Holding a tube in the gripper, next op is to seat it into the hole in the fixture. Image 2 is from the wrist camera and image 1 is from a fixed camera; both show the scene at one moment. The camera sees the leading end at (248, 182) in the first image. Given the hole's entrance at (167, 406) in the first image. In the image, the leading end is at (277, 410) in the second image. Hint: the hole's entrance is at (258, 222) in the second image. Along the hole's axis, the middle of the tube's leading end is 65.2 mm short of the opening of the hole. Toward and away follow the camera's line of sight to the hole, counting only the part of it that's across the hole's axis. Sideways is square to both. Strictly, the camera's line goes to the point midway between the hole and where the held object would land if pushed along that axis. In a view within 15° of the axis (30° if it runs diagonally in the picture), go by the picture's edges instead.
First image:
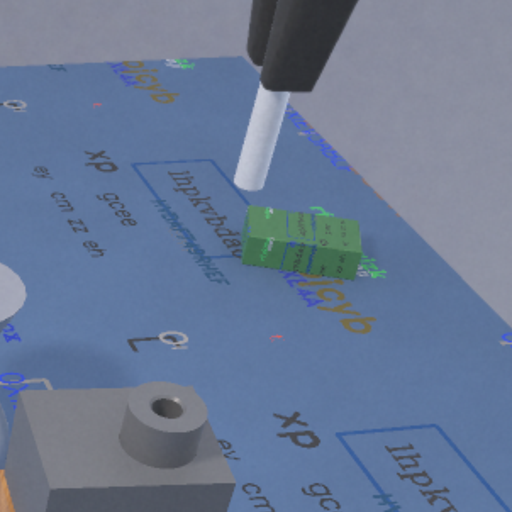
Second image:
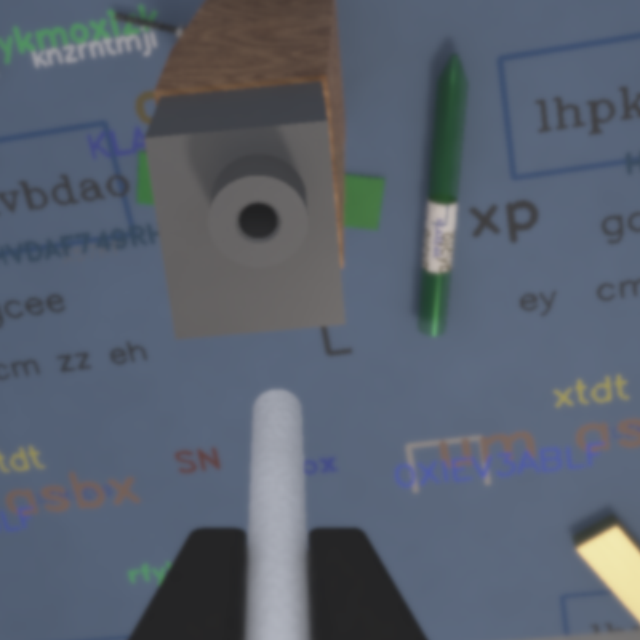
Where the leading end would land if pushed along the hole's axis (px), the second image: (276, 207)
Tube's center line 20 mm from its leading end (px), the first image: (272, 98)
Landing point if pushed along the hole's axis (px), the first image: (182, 416)
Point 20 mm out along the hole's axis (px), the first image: (185, 340)
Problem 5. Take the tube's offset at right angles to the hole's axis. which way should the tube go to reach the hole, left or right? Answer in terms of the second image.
left
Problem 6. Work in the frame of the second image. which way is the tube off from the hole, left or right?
right
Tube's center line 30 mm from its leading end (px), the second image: (277, 590)
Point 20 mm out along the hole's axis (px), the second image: (256, 269)
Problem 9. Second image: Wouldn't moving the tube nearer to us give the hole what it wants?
No
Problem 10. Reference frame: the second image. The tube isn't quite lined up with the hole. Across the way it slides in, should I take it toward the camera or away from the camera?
away
